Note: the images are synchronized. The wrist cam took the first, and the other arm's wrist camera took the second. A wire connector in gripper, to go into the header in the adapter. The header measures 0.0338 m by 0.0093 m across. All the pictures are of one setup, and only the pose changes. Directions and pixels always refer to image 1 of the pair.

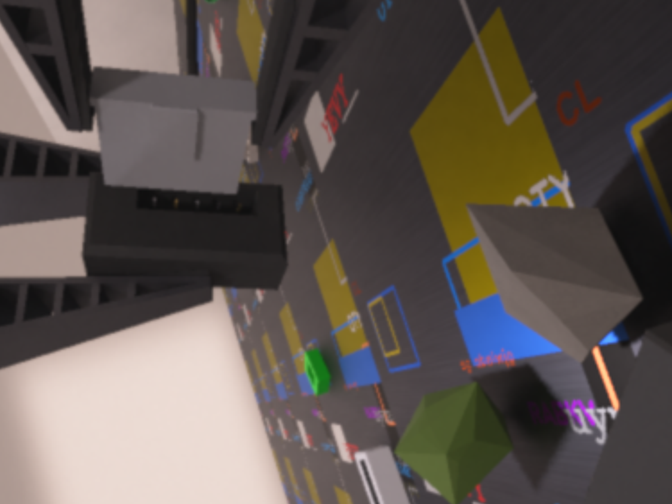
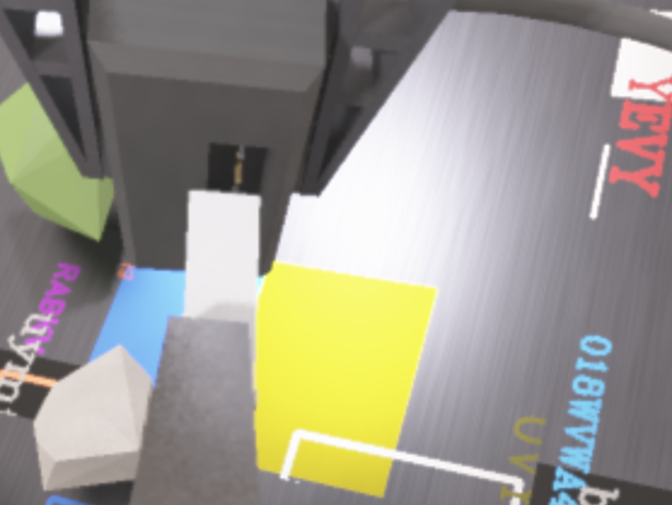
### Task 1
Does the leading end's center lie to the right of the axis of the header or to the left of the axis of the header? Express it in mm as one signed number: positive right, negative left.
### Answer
-7

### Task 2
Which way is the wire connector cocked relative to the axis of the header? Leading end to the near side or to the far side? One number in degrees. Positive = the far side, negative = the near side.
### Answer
0

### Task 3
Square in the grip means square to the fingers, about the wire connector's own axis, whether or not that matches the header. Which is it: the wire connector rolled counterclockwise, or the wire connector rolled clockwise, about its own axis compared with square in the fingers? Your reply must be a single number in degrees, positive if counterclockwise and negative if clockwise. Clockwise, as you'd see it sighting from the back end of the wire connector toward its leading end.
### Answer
0
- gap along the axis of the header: 11 mm

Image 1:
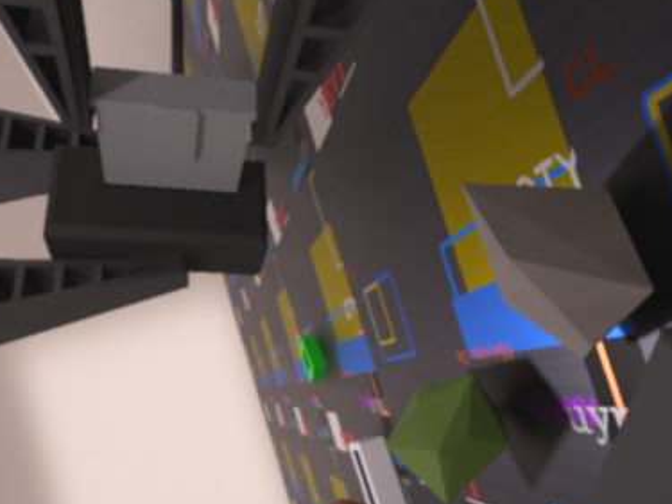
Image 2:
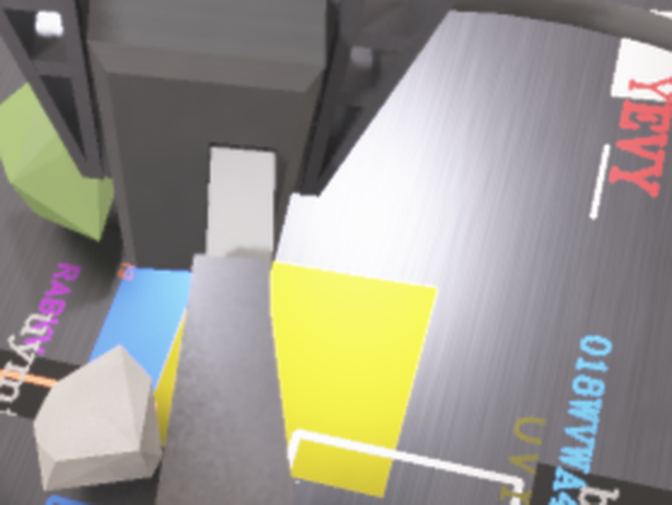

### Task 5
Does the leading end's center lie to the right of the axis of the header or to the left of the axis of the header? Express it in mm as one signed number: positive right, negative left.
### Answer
0

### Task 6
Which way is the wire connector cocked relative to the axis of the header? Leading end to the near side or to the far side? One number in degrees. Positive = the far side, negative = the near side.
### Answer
0

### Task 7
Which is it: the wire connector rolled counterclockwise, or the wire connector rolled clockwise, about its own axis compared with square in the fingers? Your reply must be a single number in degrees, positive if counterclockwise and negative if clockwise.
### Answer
0
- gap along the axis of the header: 0 mm

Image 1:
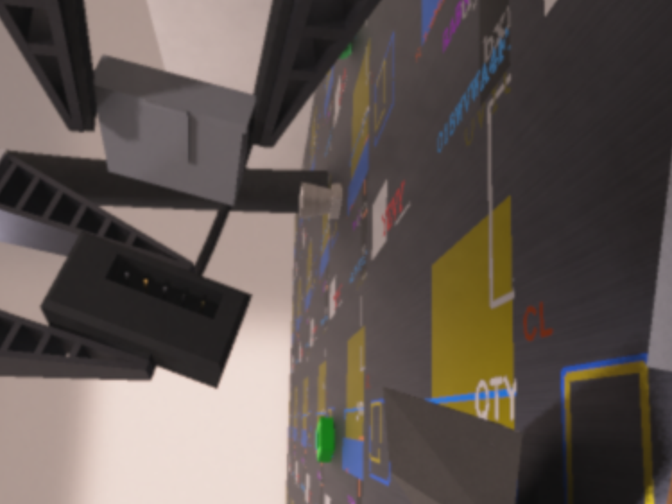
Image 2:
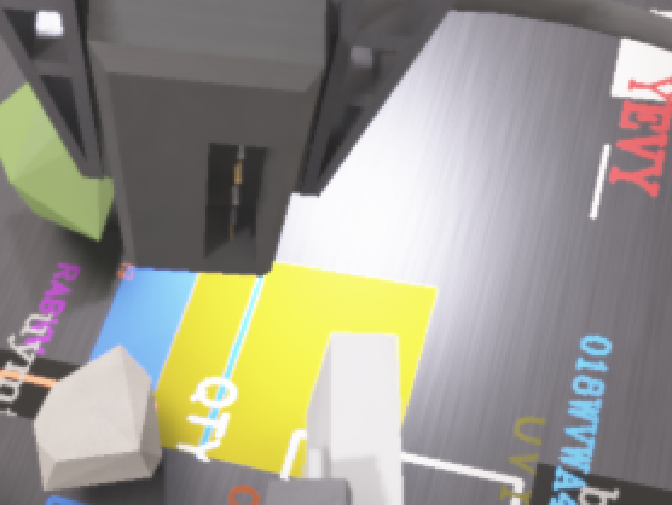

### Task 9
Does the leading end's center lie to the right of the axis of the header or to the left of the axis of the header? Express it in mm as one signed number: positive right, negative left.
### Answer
2

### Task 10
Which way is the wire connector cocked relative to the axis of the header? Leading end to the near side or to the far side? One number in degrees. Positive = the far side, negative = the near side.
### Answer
-1

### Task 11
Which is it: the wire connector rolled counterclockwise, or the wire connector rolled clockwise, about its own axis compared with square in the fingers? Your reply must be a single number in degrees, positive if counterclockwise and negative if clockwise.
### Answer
-16
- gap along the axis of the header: 28 mm

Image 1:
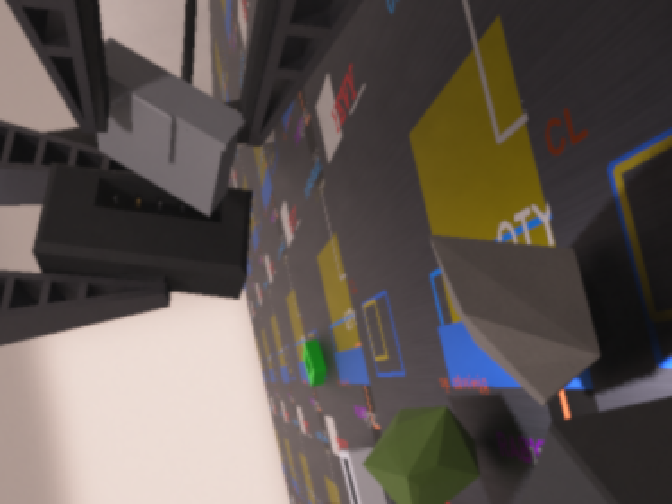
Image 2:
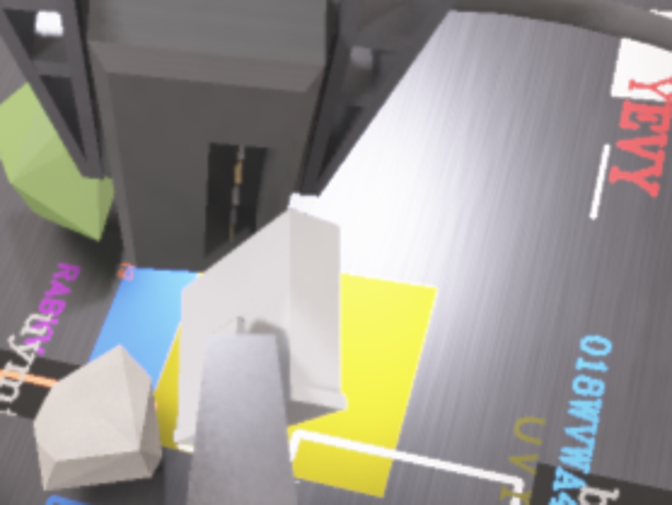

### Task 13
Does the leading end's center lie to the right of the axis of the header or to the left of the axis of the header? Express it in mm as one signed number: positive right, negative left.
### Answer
1

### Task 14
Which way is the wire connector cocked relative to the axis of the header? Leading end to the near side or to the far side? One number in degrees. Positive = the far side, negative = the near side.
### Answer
-1

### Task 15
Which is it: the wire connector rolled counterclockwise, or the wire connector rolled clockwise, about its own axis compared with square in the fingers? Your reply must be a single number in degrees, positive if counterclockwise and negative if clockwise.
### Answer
-31
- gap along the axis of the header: 8 mm
